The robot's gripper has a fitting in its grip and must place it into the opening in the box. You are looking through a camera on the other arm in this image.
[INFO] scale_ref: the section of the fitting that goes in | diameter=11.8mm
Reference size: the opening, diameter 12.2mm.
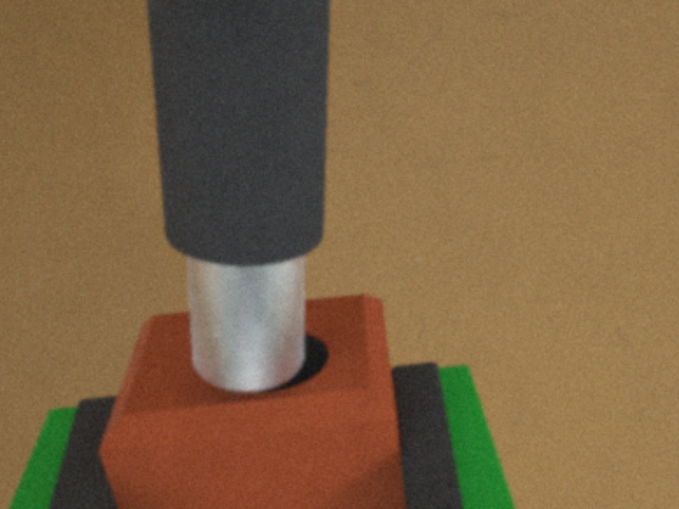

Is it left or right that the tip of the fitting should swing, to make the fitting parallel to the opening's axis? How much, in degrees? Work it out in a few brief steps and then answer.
Tip at [249, 361]
30 mm back along its center line: [242, 90]
If it were straight, that would be at [193, 91]
The difference has a component of 48.1 px right
At about 11.18 px/mm, that's 48.1 / 11.18 = 4.3 mm
Its back end leans asin(4.3 / 30) = 8° that way, so its tip points left
Final answer: Right, 8 deg
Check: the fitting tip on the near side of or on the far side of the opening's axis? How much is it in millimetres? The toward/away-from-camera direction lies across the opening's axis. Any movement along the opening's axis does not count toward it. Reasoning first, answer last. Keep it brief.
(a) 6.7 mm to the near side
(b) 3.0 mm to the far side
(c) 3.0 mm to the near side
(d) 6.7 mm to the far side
Tip at [249, 361], opening at [275, 359]
Gap along the axis ≈ 2.5 mm
Pushed straight in, it lands at [252, 379]
Its miss has a component of 14.9 px to the near side
Scale that way ≈ 4.91 px/mm
Offset = 14.9 / 4.91 = 3.0 mm
Final answer: c
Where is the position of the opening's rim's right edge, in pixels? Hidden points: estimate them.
[328, 349]
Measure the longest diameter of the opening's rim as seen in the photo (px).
108 px
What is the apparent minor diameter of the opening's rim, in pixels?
58 px
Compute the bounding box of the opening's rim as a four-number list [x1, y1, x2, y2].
[222, 331, 328, 391]
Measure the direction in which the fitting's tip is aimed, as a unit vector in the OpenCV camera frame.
[-0.10, 0.86, 0.51]
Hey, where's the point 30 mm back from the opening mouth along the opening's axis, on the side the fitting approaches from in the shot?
[228, 104]
